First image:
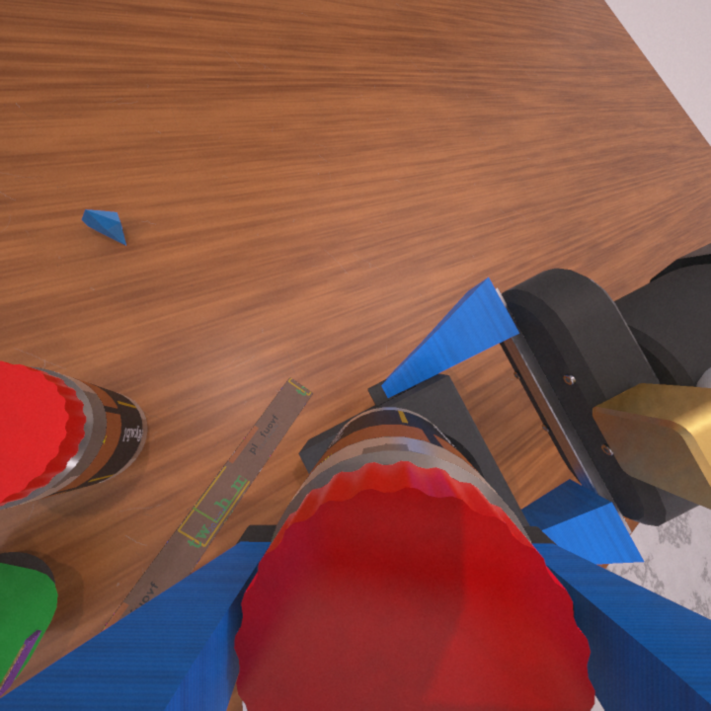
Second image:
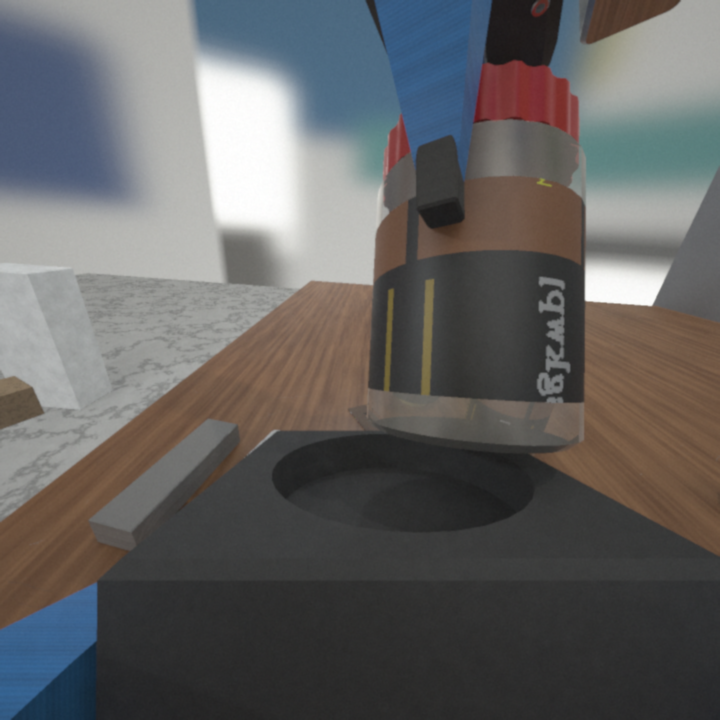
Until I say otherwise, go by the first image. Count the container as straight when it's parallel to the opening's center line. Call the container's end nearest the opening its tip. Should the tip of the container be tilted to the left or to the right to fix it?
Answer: The tip should be tilted to the left.

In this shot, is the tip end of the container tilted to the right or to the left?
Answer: It's tilted to the right.

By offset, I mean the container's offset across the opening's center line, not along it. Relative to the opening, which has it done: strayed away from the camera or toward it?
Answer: toward

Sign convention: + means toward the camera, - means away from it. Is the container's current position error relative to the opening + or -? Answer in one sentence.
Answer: The error is +.

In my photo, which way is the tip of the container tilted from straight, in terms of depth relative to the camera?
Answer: Away from the camera

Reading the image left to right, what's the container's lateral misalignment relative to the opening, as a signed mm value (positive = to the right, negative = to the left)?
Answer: -7.2 mm
